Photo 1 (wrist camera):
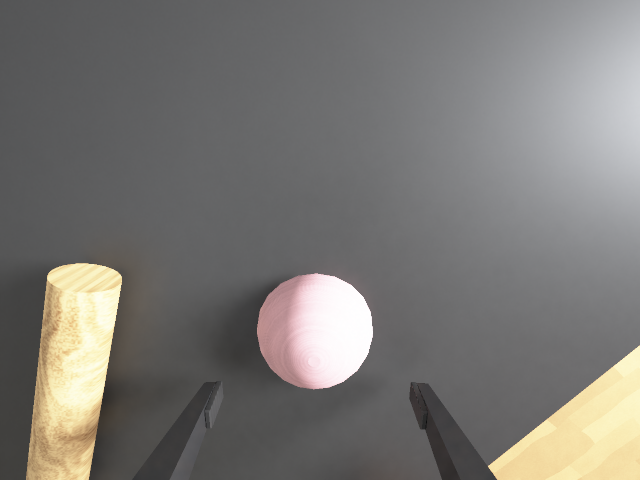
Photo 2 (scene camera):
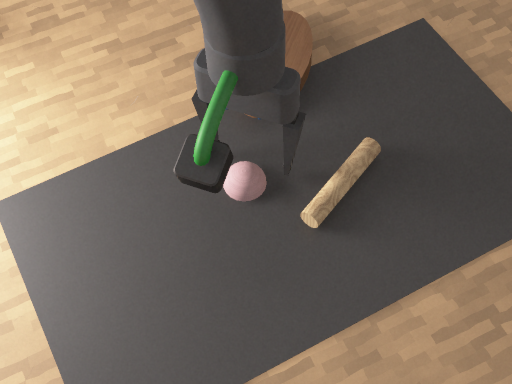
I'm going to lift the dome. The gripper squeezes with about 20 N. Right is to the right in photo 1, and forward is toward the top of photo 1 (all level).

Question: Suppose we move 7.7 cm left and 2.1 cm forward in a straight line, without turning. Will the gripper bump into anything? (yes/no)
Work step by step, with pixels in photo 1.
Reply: Path of the gripper's tip: (316, 389) to (114, 343)
Height above the table: 1.0 cm to 1.0 cm
After 2.2 cm, a finger hits the dome at (357, 369).
Answer: yes
